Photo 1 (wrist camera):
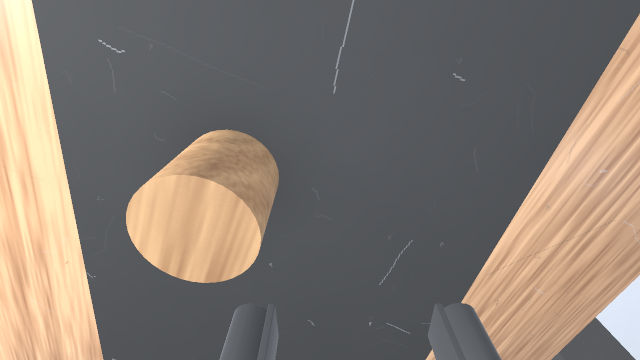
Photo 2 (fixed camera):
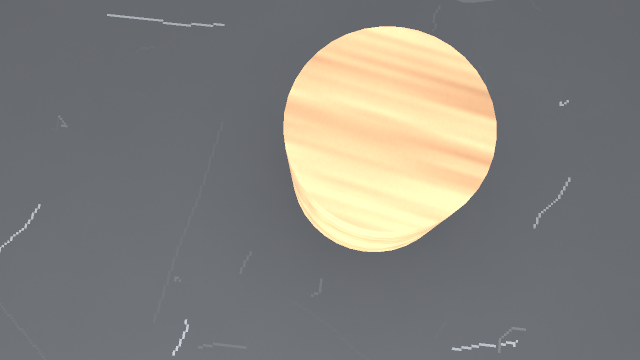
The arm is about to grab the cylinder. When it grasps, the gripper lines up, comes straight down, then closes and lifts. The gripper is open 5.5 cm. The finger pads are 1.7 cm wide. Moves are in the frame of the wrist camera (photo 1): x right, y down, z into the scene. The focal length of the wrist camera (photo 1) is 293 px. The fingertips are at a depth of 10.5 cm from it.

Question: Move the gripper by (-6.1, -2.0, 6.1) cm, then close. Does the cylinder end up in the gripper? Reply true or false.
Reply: false

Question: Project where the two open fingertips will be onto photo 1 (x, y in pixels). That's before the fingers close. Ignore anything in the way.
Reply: (185, 232) and (282, 232)

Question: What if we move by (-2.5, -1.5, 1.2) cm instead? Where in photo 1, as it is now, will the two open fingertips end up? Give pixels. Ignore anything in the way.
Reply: (220, 267) and (357, 266)
